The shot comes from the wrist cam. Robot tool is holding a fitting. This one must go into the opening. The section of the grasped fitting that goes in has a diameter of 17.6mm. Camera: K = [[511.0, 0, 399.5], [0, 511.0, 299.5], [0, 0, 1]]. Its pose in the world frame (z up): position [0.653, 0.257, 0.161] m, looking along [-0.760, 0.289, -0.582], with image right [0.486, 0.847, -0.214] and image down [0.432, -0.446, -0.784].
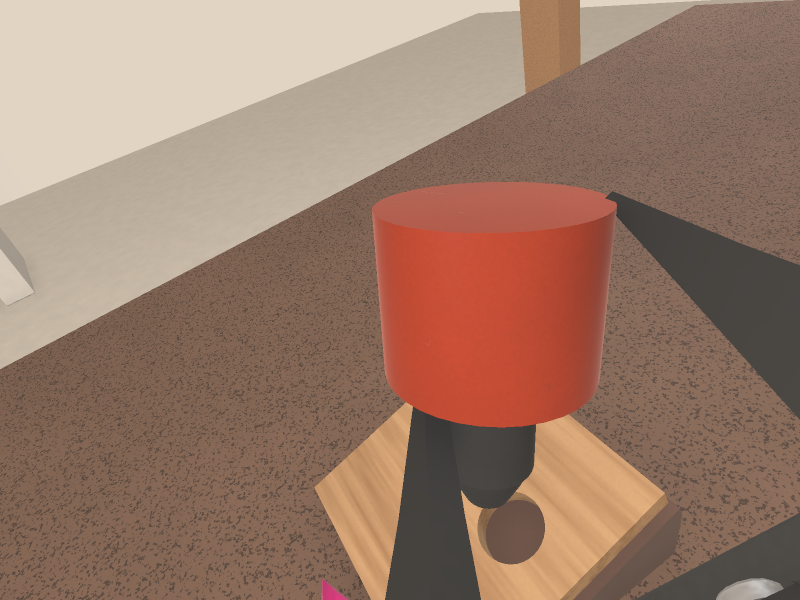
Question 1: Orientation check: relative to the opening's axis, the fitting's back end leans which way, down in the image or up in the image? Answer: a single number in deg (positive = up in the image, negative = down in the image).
+24
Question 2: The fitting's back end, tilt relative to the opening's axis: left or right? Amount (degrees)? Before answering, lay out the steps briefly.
Tip at [487, 491]
50 mm back along its center line: [488, 309]
If it were straight, that would be at [392, 394]
The difference has a component of 87.9 px right
At about 4.75 px/mm, that's 87.9 / 4.75 = 18.5 mm
Its back end leans asin(18.5 / 50) = 22° that way, so its tip points left
Final answer: 22° right
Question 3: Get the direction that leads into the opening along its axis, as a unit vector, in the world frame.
[0.00, 0.31, -0.95]
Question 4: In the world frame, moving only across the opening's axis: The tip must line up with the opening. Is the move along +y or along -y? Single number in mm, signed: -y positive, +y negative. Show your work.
Move right ≈ -0.9 mm, along [0.55, 0.79, 0.26]
Move down in the image ≈ 2.1 mm, along [0.84, -0.52, -0.17]
y: -0.9 × 0.79 + 2.1 × -0.52 = -1.8 mm
Final answer: +1.8
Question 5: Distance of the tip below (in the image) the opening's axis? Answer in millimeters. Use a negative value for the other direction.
-2.1
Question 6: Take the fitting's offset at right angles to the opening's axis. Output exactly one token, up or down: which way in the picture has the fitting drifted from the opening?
up
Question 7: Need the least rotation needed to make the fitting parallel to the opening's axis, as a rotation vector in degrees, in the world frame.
[33, 8, 3]
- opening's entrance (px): [510, 526]
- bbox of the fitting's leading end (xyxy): [464, 476, 509, 508]
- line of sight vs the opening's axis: 25°
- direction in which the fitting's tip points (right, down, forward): [0.06, 0.93, 0.38]
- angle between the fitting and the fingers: 101°
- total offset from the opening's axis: 2.3 mm
